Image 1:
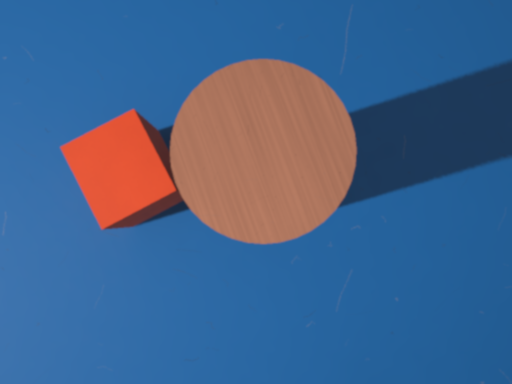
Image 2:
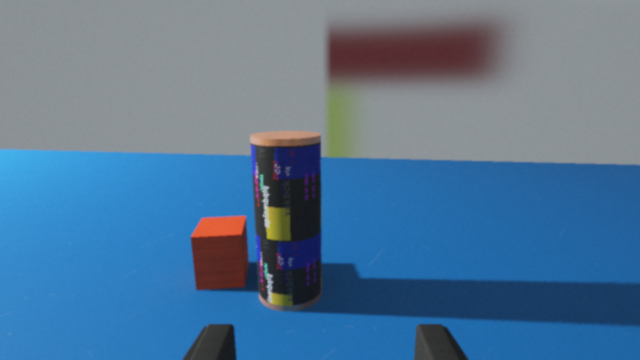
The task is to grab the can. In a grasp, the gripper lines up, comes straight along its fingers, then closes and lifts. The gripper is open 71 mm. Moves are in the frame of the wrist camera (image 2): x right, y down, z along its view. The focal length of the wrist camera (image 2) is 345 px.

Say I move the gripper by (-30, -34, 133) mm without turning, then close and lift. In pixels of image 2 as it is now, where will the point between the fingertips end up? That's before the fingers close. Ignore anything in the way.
(284, 219)

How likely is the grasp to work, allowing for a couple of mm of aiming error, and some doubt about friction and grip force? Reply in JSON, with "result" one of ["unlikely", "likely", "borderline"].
{"result": "likely"}
